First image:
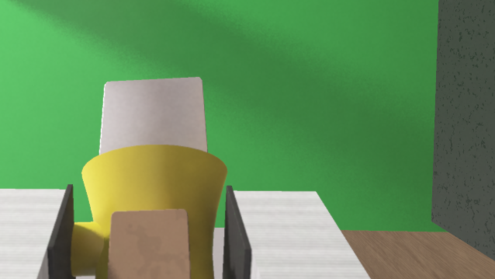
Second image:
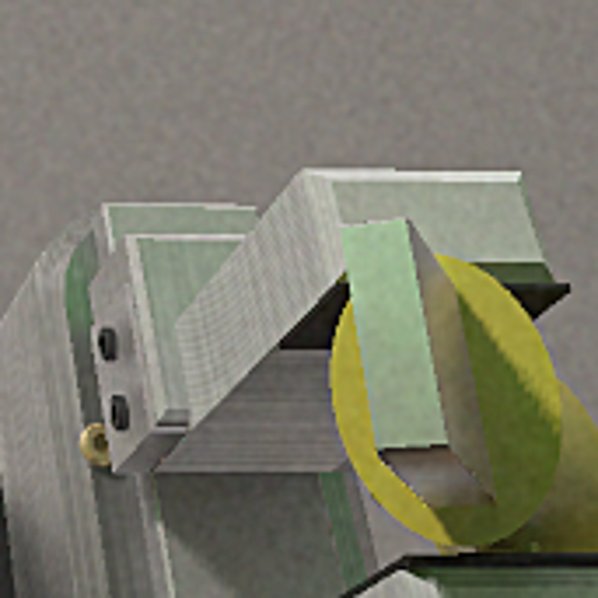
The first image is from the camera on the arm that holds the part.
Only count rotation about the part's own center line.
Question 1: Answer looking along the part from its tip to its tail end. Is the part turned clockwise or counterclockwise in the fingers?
Clockwise
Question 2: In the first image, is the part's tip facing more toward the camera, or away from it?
Away
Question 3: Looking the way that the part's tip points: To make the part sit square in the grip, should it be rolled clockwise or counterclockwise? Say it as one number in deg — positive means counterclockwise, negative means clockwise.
-5
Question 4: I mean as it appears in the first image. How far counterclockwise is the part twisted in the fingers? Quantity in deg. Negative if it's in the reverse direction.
5
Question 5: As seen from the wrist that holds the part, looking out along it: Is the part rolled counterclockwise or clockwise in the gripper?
Counterclockwise
